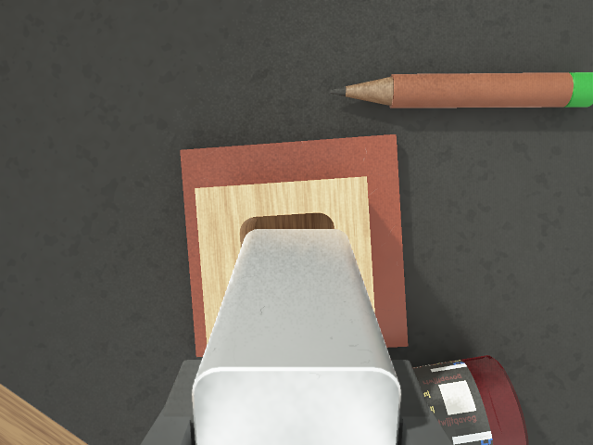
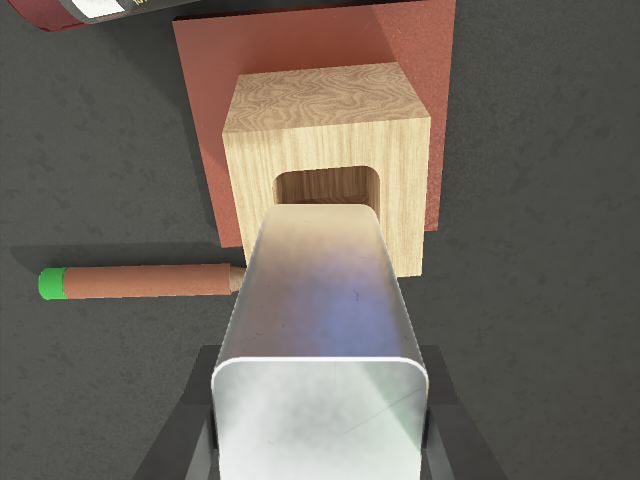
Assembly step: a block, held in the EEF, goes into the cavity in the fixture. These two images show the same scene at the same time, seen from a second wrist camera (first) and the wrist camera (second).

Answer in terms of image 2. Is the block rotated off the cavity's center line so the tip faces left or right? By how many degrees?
1° right

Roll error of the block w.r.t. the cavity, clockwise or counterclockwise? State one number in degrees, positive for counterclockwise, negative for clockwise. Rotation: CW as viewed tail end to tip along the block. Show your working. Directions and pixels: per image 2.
Across its tip, its midline runs from (265, 256) to (374, 256)
Matched to the cavity, that would run from (266, 260) to (374, 252)
So it's rolled about 4° clockwise
=> -4

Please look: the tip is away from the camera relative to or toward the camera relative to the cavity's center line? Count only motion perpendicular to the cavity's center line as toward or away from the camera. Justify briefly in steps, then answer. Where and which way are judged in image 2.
Tip at (319, 256), cavity at (328, 215)
Gap along the axis ≈ 29.5 mm
Pushed straight in, it lands at (316, 211)
Its miss has a component of 4.6 px toward the camera
Scale that way ≈ 2.16 px/mm
Offset = 4.6 / 2.16 = 2.1 mm
=> toward

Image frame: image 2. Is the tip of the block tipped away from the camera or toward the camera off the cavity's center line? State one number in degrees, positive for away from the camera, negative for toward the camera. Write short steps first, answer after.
If it were straight, the block would be seen about 37° from end-on
It's seen about 24° from end-on
Its tail end leans 37 - 24 = 13° toward the camera, so its tip points away from the camera
=> 13
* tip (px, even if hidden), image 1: (296, 278)
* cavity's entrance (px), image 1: (289, 262)
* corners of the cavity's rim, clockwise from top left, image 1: (238, 217), (333, 211), (339, 306), (245, 311)
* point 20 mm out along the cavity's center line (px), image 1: (285, 269)
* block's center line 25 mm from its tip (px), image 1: (296, 308)
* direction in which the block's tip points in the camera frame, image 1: [0.00, -0.27, 0.96]
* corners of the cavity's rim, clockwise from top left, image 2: (269, 172), (380, 164), (379, 252), (282, 260)
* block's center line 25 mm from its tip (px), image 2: (319, 290)
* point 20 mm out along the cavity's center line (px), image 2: (331, 244)
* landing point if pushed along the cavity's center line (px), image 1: (299, 266)

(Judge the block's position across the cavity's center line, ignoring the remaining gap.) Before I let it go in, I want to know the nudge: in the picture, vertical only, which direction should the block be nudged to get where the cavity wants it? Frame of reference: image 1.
Up

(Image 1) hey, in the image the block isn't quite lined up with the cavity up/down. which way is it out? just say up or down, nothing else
down
